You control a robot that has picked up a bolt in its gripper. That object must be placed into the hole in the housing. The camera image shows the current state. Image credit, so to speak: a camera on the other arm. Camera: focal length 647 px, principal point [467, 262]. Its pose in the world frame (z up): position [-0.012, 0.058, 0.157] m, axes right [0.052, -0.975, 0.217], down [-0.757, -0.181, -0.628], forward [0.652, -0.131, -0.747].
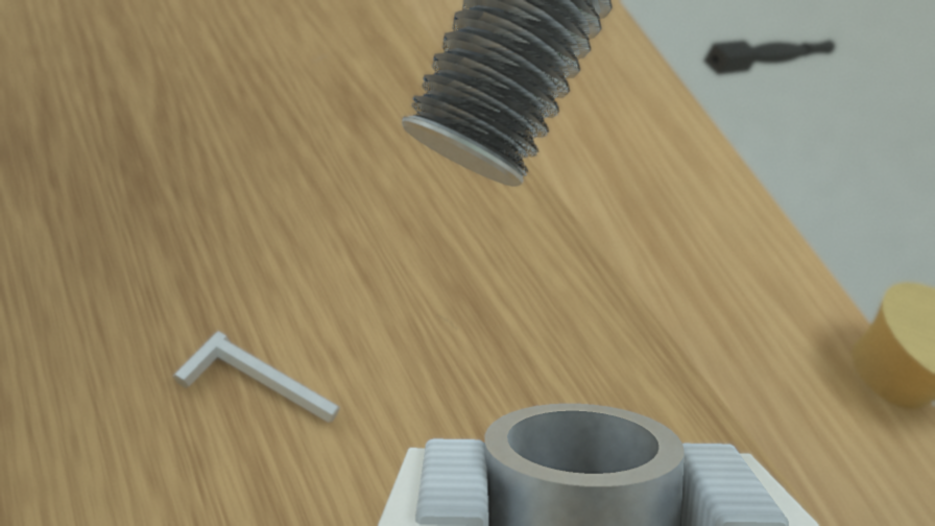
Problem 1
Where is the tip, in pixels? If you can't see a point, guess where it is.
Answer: [460, 157]
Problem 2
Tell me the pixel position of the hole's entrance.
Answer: [581, 438]
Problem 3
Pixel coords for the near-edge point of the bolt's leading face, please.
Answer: [458, 146]
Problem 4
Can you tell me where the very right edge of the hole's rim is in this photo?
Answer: [657, 440]
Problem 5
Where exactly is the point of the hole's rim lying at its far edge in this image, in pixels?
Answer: [575, 410]
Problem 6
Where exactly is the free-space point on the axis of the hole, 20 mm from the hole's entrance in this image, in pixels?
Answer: [584, 266]
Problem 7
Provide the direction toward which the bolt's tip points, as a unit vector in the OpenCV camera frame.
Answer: [-0.45, 0.89, 0.02]
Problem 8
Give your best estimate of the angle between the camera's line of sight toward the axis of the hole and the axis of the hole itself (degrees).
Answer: 66 deg
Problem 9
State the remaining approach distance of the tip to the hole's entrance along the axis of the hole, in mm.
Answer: 32 mm
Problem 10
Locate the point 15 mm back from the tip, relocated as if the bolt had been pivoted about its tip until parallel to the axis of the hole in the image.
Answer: [458, 19]
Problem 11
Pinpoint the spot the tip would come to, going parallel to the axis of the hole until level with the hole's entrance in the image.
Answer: [463, 424]
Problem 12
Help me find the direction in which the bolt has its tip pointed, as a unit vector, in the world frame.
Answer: [-0.69, 0.28, -0.67]
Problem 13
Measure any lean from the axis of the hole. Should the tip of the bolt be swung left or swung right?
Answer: It should be swung right.
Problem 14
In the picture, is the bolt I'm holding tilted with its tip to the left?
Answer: Yes
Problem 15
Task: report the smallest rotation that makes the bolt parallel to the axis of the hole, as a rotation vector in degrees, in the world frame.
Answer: [-21, -4, 19]
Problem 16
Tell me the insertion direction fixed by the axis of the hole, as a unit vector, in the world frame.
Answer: [-0.65, -0.21, -0.73]
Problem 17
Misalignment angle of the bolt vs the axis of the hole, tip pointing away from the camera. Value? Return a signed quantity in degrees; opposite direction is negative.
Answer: -10
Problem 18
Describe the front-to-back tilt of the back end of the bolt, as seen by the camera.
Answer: Leaning away from the camera
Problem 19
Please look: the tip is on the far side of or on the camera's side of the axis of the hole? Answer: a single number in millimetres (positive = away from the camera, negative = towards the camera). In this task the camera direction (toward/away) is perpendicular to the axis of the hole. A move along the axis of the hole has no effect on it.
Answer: 3
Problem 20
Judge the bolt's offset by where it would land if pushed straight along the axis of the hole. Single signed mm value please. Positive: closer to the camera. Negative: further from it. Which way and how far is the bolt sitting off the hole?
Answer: -3
